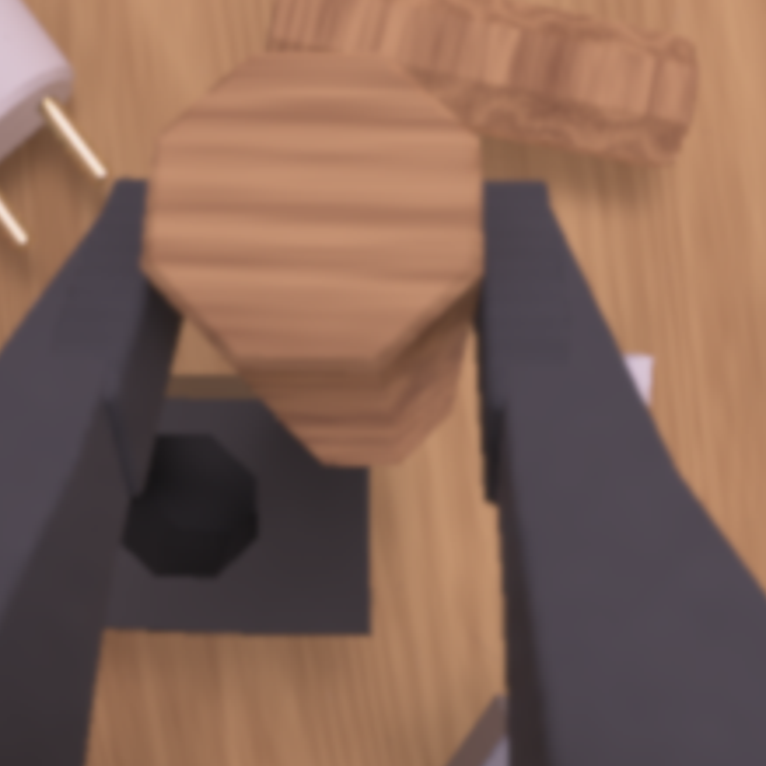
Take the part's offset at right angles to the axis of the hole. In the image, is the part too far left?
No
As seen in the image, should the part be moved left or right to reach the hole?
Left
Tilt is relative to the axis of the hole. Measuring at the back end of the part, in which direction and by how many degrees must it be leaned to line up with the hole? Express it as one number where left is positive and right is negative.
-4°
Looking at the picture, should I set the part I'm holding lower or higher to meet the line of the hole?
lower
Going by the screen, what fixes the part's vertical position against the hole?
Bring it lower
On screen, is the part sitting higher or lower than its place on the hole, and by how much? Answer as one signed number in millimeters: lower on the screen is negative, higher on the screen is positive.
+25.0 mm
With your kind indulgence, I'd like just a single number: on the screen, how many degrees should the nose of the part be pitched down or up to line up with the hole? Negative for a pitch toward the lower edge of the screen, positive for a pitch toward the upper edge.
+16°
